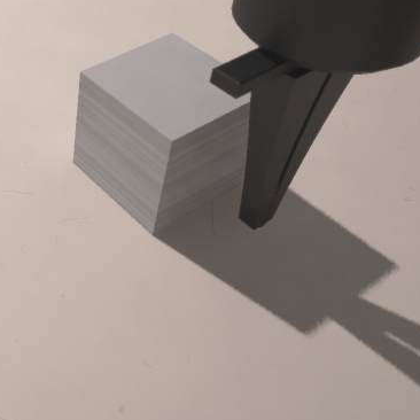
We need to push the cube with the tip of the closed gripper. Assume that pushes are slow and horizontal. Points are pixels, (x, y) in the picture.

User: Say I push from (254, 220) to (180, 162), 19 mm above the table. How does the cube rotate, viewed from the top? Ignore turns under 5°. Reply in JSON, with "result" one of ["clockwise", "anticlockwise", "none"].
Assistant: {"result": "none"}
